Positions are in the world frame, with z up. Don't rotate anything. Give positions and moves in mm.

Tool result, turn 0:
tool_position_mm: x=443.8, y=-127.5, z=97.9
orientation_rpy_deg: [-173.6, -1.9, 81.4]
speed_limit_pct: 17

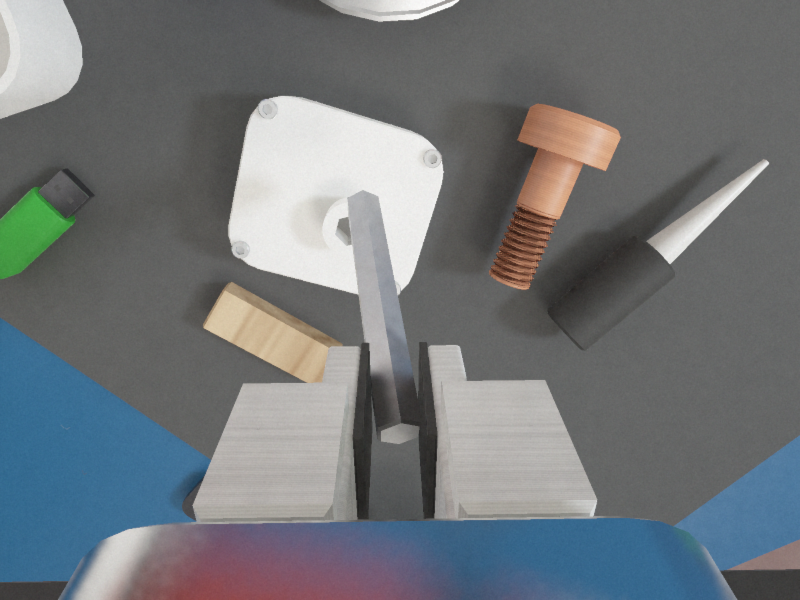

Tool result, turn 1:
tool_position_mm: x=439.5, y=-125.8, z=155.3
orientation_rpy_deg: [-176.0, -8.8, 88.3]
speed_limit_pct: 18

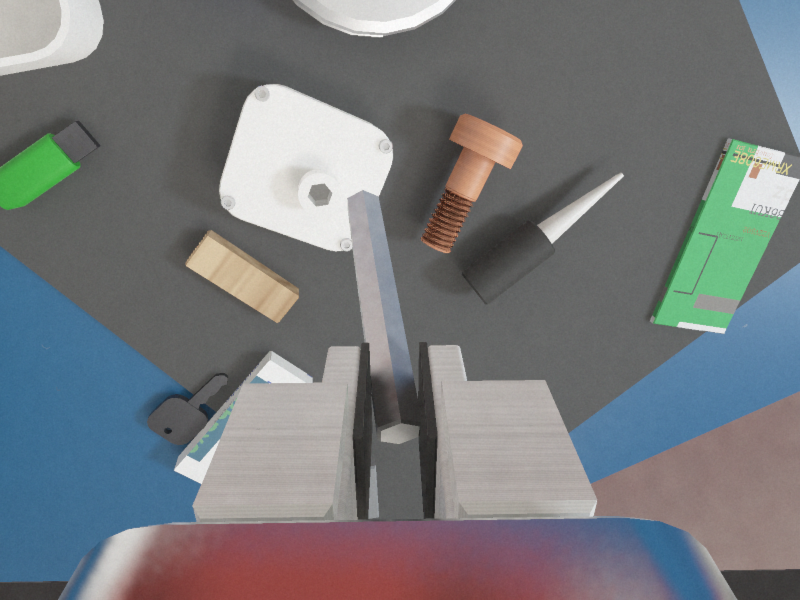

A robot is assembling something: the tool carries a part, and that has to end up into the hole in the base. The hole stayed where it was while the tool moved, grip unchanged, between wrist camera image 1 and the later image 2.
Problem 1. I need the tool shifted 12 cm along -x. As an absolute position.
x=319.5, y=-125.8, z=155.3

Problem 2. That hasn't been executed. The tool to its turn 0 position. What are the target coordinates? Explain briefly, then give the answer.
Now at x=439.5, y=-125.8, z=155.3
Move by x=4.3, y=-1.7, z=-57.4
x: 439.5 + 4.3 = 443.8
y: -125.8 - 1.7 = -127.5
z: 155.3 - 57.4 = 97.9
So: x=443.8, y=-127.5, z=97.9
